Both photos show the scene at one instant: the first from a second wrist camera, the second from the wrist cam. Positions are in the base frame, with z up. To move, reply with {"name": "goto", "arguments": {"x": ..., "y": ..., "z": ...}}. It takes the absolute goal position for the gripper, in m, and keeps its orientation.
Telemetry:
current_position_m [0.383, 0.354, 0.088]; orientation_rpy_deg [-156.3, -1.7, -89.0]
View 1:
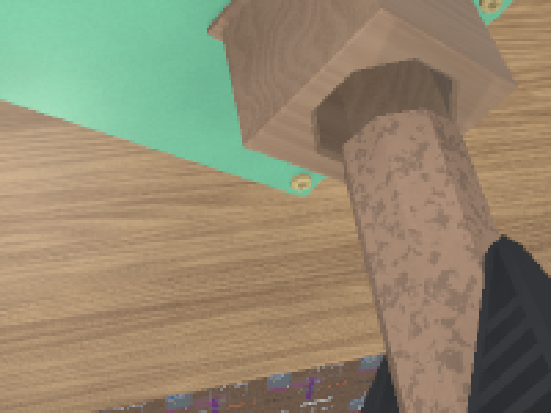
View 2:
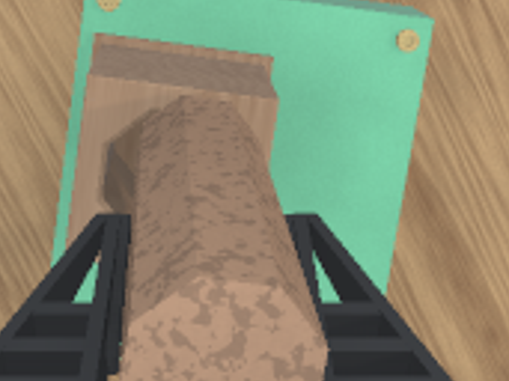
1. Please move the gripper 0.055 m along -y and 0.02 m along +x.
{"name": "goto", "arguments": {"x": 0.403, "y": 0.299, "z": 0.088}}
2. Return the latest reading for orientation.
[-156.3, -1.7, -89.0]
